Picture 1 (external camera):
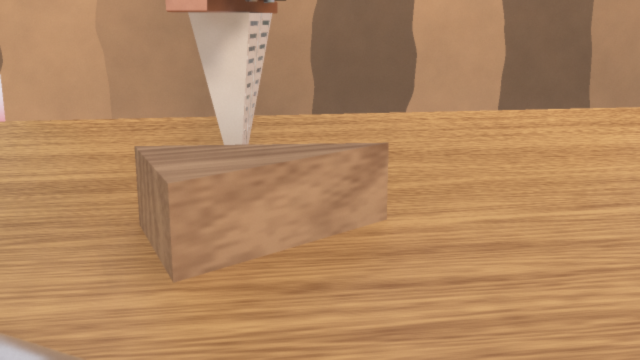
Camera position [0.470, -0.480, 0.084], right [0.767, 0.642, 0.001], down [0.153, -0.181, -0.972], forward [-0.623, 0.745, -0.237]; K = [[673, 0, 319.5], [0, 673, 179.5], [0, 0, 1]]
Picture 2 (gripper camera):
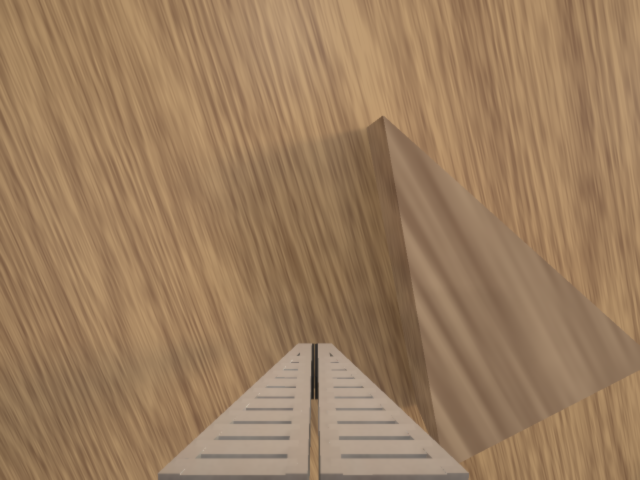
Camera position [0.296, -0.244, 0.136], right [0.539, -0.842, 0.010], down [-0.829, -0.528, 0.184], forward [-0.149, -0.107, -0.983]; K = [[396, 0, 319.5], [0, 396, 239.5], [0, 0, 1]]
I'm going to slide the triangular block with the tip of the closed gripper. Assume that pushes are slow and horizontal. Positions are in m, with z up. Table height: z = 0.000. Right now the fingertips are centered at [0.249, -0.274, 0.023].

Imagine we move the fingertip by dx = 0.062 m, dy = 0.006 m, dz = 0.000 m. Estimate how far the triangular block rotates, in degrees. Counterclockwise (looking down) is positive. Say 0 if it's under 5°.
-16
